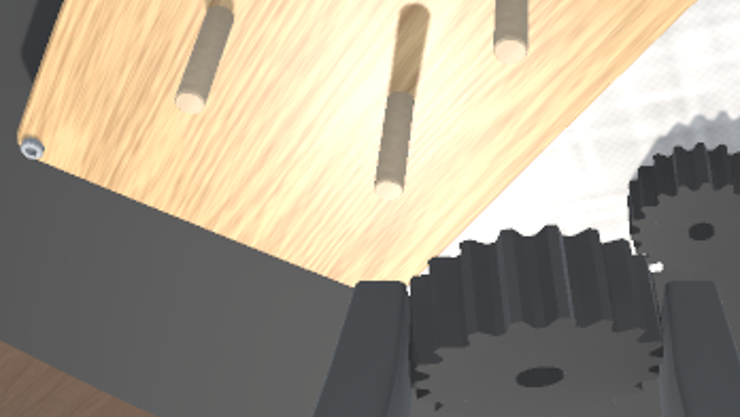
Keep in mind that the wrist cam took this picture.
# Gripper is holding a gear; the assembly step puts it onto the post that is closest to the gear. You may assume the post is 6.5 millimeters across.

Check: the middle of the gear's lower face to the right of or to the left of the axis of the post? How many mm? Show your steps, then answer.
Leading end at [529, 291], post at [510, 52]
Gap along the axis ≈ 49.5 mm
Pushed straight on, it lands at [530, 82]
Its miss has a component of 20.6 px to the right
Scale that way ≈ 5.34 px/mm
Offset = 20.6 / 5.34 = 3.9 mm
Answer: right, 3.9 mm

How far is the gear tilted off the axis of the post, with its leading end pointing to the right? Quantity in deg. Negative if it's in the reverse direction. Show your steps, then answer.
Leading end at [529, 291]
10 mm back along its center line: [536, 349]
If it were straight, that would be at [529, 344]
The difference has a component of 7.5 px to the right
At about 6.58 px/mm, that's 7.5 / 6.58 = 1.1 mm
Its rear end leans asin(1.1 / 10) = 6° that way, so its leading end points to the left
Answer: -6

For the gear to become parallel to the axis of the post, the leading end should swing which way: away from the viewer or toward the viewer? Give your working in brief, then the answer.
If it were straight, the gear would be seen about 53° from end-on
It's seen about 62° from end-on
Its rear end leans 62 - 53 = 9° away from the viewer, so its leading end points toward the viewer
Answer: away

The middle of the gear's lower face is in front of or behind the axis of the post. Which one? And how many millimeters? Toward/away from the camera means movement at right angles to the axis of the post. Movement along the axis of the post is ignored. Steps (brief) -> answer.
Leading end at [529, 291], post at [510, 52]
Gap along the axis ≈ 49.5 mm
Pushed straight on, it lands at [530, 82]
Its miss has a component of 29.7 px away from the viewer
Scale that way ≈ 4.04 px/mm
Offset = 29.7 / 4.04 = 7.4 mm
Answer: behind, 7.4 mm

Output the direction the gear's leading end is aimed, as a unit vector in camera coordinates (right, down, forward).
[-0.11, -0.87, 0.48]

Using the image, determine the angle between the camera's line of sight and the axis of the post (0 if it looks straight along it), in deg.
40 degrees
